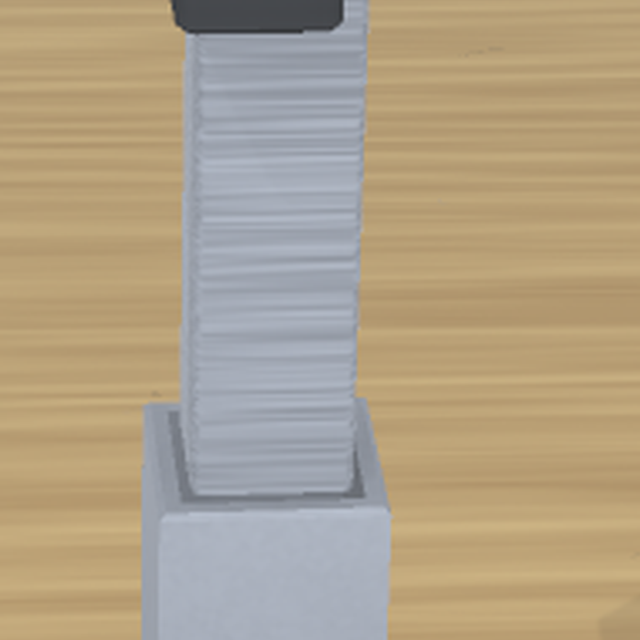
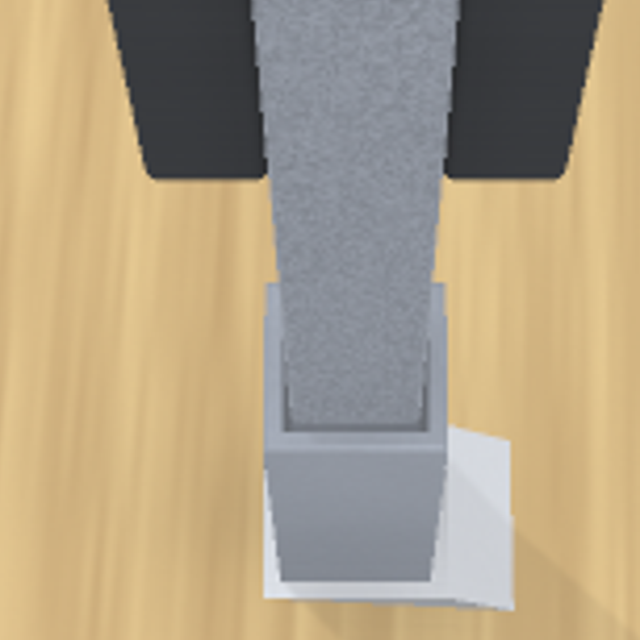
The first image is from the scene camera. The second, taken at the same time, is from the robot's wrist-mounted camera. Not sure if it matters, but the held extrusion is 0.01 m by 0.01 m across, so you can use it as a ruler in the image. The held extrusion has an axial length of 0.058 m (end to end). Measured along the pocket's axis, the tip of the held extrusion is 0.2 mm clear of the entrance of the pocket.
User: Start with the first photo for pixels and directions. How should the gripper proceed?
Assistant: It's lined up and straight, so slide it straight in.
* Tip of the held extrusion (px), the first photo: (265,451)
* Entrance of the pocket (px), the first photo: (265,453)
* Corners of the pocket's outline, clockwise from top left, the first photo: (167,410), (346,405), (366,498), (181,504)
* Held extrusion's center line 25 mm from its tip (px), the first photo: (273,91)
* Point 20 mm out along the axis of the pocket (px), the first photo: (272,168)
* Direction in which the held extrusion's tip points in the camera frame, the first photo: [-0.05, 0.85, 0.52]
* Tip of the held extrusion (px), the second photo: (355,362)
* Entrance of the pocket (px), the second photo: (355,363)
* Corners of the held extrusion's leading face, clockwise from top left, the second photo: (291,303), (419,303), (420,423), (290,423)
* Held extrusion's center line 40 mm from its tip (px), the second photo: (355,101)
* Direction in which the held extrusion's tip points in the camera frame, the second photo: [0.00, 0.29, 0.96]
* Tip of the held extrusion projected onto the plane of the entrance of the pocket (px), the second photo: (355,363)
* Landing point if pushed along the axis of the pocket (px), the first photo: (265,453)
